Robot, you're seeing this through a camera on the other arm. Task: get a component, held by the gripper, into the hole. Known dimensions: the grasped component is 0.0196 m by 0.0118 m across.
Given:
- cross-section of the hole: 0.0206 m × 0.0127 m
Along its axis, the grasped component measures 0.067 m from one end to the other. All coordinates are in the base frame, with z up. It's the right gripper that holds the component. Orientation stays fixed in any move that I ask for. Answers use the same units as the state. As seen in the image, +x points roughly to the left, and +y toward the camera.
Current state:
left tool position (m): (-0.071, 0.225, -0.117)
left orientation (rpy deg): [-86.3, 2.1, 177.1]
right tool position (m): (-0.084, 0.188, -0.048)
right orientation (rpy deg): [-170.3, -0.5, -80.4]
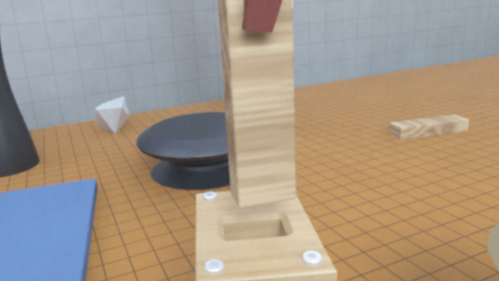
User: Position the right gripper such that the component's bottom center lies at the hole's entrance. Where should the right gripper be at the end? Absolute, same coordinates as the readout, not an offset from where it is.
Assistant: (-0.080, 0.190, -0.058)

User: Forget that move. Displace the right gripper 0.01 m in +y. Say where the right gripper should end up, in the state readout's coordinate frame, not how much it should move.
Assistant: (-0.084, 0.198, -0.048)
